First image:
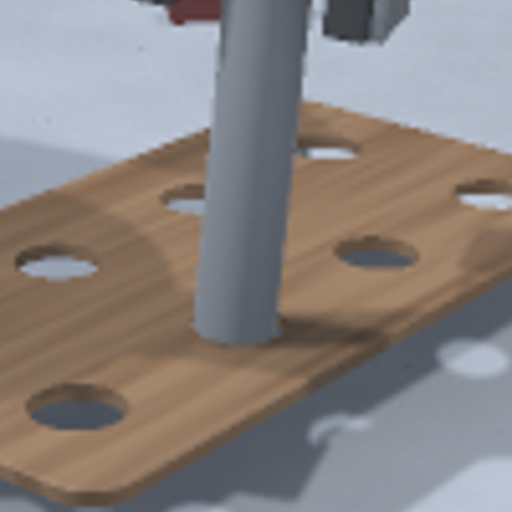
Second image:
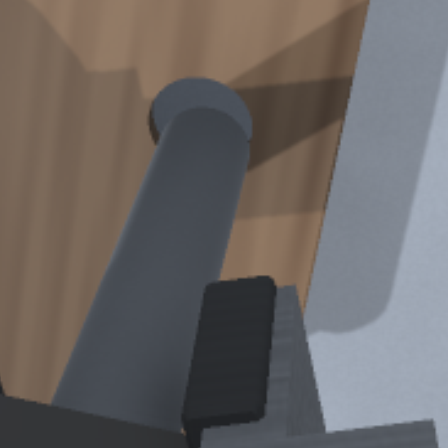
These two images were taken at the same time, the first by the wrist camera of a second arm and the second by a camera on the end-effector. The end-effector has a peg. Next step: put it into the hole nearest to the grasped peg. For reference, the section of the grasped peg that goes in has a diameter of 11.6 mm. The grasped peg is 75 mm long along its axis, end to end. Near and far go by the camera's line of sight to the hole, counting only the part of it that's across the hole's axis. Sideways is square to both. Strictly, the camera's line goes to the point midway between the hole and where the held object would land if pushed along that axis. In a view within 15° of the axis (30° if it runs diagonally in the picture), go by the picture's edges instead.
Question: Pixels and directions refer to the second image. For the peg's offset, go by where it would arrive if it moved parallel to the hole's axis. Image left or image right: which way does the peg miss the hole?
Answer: Image right
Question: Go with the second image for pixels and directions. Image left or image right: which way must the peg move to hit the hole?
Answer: Image left
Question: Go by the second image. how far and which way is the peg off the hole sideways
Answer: 1.7 mm right
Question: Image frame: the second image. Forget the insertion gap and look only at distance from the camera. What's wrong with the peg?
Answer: Too far from the camera.
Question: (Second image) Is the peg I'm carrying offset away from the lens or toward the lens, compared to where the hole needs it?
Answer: It's offset away from the lens.
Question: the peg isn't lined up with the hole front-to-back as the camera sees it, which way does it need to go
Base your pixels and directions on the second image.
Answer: forward, toward the camera
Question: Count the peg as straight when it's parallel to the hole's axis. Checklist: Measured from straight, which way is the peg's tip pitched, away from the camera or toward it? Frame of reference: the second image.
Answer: The tip is pitched 4° away from the camera.
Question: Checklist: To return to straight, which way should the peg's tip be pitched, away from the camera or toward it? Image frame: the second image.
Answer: The tip should be pitched 4° toward the camera.
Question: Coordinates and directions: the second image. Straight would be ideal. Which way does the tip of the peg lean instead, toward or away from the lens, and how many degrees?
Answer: Away from the lens, 4°
